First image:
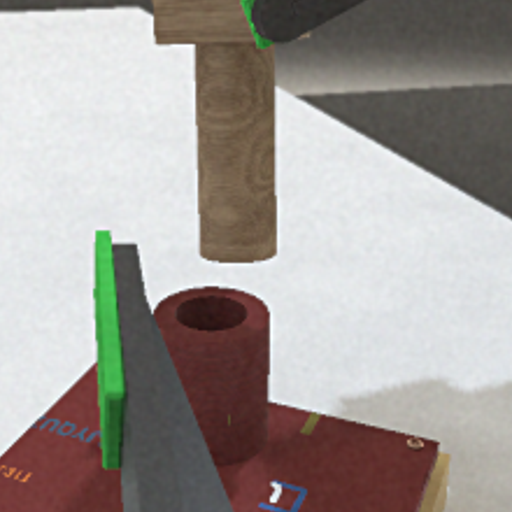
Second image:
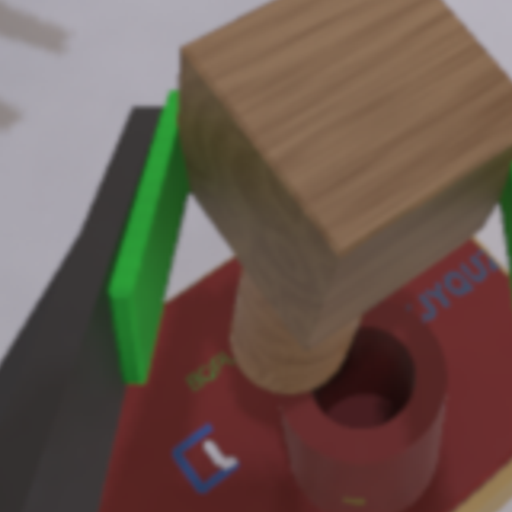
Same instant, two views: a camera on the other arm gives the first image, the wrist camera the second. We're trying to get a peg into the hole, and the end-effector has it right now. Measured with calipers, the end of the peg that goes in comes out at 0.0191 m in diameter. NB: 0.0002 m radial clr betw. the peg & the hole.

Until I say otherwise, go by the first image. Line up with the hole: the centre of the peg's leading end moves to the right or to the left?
left

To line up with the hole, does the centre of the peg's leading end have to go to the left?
yes

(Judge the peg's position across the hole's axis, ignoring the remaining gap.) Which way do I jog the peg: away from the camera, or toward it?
away

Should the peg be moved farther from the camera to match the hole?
Yes

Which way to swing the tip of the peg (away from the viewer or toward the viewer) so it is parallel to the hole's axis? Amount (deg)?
11 degrees away

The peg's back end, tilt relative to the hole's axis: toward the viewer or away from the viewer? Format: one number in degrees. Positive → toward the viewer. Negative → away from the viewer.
-11
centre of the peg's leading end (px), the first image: (237, 253)
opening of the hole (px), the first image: (211, 312)
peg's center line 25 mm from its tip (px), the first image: (236, 153)
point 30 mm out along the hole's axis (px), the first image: (209, 209)
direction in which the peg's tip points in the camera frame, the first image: [0.04, 0.98, 0.20]
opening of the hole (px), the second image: (362, 376)
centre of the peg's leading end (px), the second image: (289, 335)
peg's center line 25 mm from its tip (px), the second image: (306, 280)
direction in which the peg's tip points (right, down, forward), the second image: [-0.22, 0.52, 0.82]
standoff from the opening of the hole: 22 mm
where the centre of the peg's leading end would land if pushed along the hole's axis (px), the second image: (297, 385)
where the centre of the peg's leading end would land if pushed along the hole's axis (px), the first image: (238, 330)
